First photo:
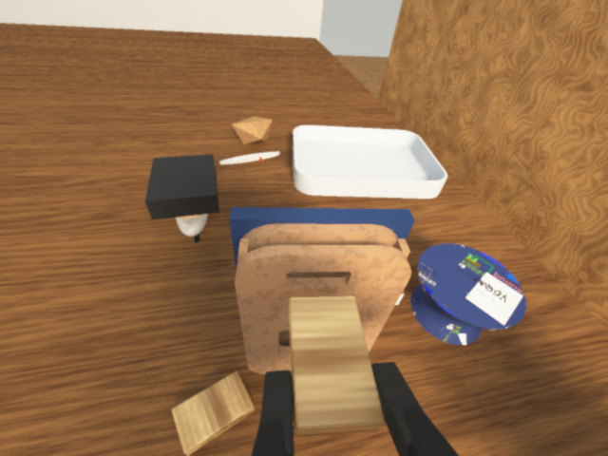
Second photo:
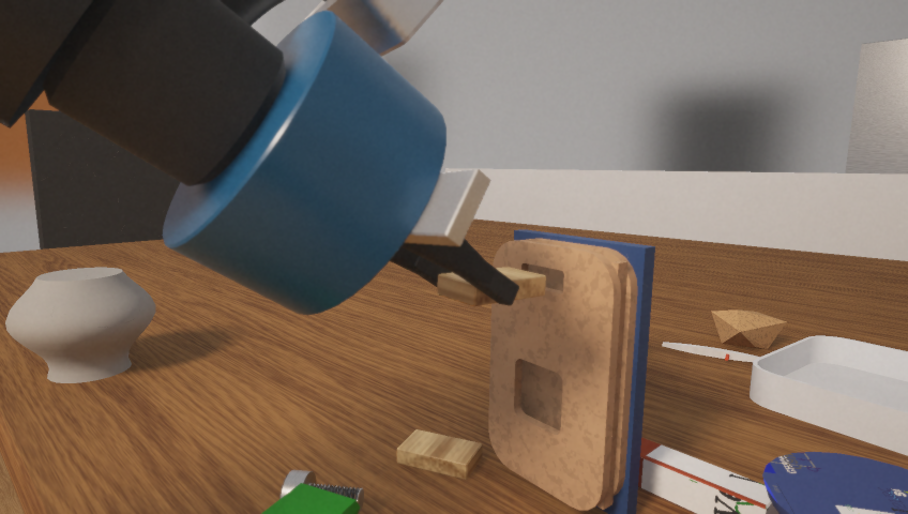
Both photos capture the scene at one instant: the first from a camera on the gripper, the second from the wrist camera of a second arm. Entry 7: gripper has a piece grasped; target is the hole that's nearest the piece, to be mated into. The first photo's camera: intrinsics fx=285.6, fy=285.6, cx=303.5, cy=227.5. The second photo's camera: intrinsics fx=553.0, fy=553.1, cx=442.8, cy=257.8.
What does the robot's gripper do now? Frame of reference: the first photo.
It's lined up and straight, so slide it straight in.
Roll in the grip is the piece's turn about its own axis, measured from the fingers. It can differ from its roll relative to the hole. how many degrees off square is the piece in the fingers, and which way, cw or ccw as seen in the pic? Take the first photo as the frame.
5° cw
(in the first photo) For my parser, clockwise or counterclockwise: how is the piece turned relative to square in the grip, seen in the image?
clockwise
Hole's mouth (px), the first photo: (318, 279)
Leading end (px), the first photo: (321, 302)
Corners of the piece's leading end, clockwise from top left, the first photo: (291, 297), (353, 296), (349, 307), (290, 308)
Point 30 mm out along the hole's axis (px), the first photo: (329, 362)
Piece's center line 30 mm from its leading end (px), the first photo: (334, 397)
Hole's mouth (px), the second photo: (541, 278)
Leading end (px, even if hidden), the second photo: (525, 280)
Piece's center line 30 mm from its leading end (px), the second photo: (470, 287)
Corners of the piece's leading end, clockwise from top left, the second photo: (507, 267), (545, 276), (544, 294), (507, 284)
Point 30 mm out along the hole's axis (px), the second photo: (489, 286)
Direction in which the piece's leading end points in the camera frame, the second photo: [0.79, -0.07, 0.61]
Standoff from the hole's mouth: 10 mm
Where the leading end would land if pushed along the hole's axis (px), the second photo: (541, 278)
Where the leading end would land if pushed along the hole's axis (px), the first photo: (318, 279)
